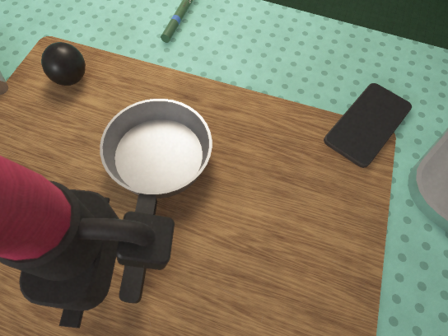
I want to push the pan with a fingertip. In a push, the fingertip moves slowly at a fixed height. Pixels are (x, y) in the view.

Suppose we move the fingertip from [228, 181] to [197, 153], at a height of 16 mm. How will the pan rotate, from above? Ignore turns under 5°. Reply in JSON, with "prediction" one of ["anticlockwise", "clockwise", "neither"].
{"prediction": "anticlockwise"}
